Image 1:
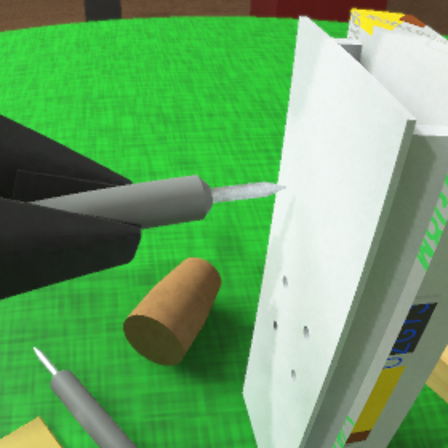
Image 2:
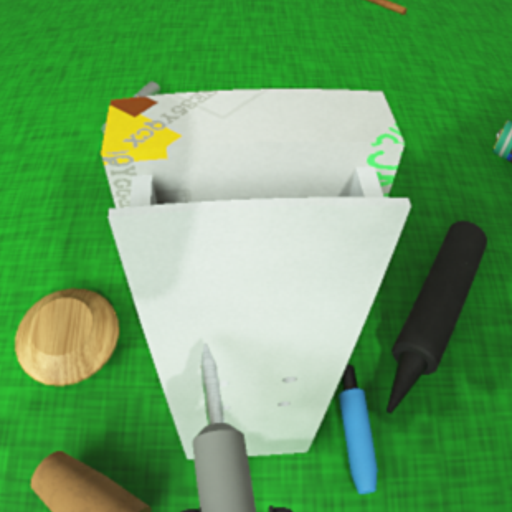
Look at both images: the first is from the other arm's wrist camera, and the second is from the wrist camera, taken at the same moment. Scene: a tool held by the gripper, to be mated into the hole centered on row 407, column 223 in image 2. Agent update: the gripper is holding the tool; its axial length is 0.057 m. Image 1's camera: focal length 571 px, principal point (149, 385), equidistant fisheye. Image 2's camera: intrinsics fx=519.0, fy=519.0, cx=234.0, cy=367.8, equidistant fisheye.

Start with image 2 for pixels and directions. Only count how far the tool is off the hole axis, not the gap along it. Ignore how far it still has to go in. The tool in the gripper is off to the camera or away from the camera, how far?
To the camera, 40.5 mm.

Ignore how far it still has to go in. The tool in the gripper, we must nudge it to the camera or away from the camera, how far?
Away from the camera, 40.5 mm.

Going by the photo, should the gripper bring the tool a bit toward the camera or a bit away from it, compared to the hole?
A bit away from the camera, 40.5 mm.

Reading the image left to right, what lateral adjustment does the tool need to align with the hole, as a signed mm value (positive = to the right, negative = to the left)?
+3.2 mm

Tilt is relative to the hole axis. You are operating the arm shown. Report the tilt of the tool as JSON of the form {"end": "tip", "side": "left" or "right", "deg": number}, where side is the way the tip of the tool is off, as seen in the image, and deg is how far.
{"end": "tip", "side": "left", "deg": 5}
